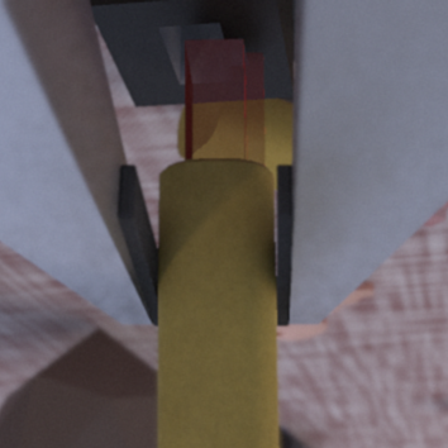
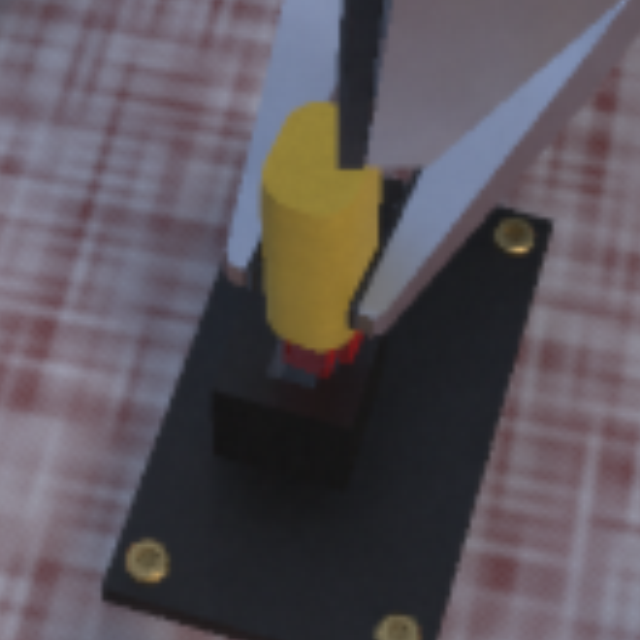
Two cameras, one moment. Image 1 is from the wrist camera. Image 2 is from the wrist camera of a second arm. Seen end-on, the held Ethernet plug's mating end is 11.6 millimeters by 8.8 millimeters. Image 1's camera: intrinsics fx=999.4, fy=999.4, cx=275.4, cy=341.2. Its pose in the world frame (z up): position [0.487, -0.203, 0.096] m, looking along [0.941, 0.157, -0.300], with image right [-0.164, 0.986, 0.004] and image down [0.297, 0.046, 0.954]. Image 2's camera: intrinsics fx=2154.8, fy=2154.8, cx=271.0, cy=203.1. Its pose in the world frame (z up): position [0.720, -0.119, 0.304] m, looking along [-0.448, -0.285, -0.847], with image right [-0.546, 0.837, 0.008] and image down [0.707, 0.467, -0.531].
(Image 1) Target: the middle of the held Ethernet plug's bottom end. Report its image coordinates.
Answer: [217, 62]

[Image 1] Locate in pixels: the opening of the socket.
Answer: [198, 55]

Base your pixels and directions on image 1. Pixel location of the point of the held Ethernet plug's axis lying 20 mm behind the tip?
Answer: [218, 224]

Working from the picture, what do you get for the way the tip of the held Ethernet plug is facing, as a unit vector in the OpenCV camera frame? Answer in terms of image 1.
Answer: [-0.02, -0.98, 0.19]

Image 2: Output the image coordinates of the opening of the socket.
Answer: [302, 345]

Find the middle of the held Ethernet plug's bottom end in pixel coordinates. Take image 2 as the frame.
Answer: [321, 337]

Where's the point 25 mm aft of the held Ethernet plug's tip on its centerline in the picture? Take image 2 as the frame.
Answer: [320, 266]

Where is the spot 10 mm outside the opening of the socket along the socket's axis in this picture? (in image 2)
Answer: [303, 312]

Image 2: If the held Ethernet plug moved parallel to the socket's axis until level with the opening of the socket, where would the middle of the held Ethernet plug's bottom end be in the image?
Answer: [321, 343]

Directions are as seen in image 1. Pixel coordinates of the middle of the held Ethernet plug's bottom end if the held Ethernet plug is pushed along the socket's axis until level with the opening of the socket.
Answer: [217, 48]

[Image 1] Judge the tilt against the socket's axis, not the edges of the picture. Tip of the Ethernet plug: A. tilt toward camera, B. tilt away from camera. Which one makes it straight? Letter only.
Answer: B

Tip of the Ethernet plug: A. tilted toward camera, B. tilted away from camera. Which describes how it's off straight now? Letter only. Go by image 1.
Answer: A

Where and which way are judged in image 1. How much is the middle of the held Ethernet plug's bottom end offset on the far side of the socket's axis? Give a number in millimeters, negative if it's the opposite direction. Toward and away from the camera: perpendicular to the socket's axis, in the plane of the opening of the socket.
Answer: -2

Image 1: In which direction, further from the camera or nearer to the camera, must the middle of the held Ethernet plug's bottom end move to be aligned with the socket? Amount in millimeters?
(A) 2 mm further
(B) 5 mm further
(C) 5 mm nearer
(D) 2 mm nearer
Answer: A

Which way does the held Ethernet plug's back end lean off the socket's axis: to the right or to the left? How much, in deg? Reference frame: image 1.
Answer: 1° right

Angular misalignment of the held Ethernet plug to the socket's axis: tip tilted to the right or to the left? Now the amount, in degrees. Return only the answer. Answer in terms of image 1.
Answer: 1° left

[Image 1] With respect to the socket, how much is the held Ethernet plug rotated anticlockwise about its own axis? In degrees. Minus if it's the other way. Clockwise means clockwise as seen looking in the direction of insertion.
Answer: -7

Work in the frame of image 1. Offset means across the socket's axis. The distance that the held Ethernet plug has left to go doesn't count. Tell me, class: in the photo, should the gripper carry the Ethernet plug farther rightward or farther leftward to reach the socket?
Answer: It should carry it farther leftward.

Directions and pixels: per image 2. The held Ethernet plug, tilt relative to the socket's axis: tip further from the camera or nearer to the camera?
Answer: further
